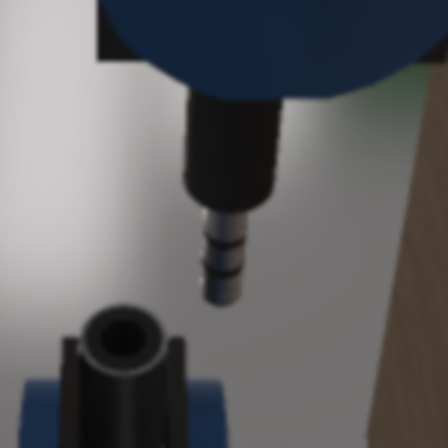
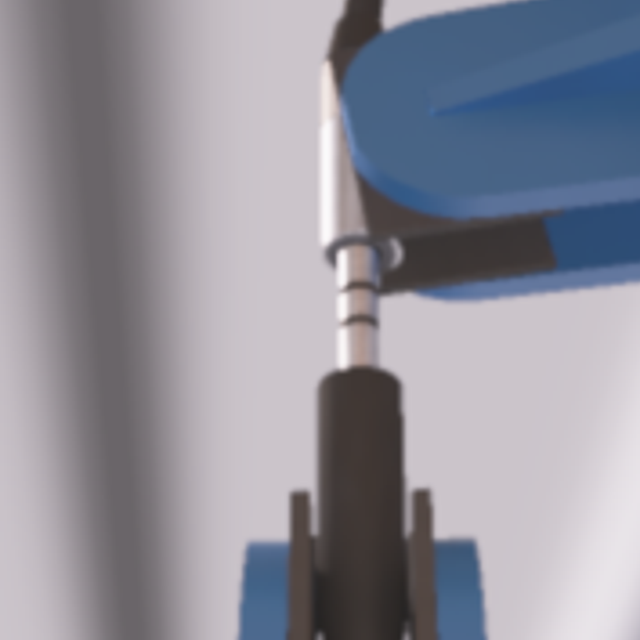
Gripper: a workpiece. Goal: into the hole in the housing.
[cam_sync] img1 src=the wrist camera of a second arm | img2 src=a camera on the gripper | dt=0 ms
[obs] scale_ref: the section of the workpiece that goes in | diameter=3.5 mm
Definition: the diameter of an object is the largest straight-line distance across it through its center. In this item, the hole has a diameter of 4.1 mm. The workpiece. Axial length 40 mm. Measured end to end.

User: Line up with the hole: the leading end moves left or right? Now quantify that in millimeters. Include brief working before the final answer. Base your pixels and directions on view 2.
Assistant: Leading end at [358, 252], hole at [361, 254]
Gap along the axis ≈ 5.7 mm
Pushed straight in, it lands at [358, 202]
Its miss has a component of 2.2 px left
Scale that way ≈ 10.61 px/mm
Offset = 2.2 / 10.61 = 0.2 mm
Answer: right, 0.2 mm
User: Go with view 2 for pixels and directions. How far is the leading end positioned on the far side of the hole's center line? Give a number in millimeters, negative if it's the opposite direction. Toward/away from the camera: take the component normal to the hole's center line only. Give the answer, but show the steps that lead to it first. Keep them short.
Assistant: View 2: leading end at [358, 252], hole at [361, 254]
View 1: leading end at [220, 294], hole at [123, 338]
Let g be the gap along the axis, d the offset away from view 2's camera, and s the offset to the right in view 2
s ≈ -0.2 mm
In view 2 it looks -0.2 mm out along the axis: 0.81 g + 0.58 d = -0.2
In view 1 it looks 8.2 mm across the axis (right is positive): -1.0 d = 8.2
Solving: g = 5.6 mm, d = -8.2 mm
Answer: -8.2
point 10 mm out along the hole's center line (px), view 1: [123, 263]
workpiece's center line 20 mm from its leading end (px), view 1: [232, 124]
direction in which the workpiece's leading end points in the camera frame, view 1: [0.00, 0.78, 0.62]
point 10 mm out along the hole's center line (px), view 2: [362, 343]
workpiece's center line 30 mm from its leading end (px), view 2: [361, 567]
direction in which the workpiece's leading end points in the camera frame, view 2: [-0.02, -0.75, 0.66]
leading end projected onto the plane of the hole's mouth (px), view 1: [217, 336]
